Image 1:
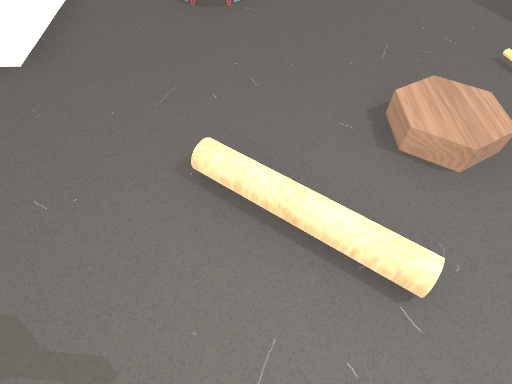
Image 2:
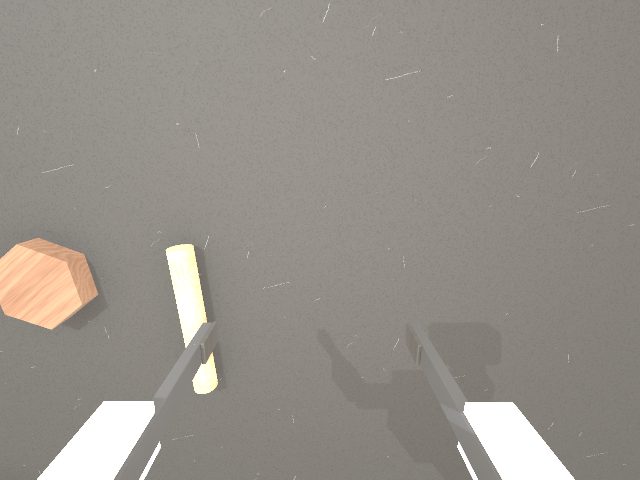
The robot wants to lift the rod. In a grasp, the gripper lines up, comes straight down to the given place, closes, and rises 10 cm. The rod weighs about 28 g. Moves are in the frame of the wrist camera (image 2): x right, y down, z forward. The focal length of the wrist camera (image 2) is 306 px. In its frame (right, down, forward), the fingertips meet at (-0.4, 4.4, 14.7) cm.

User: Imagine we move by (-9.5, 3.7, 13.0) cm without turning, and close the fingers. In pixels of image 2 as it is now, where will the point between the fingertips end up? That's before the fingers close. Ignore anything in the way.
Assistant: (211, 329)

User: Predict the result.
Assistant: It's held firmly, and lifts cleanly.
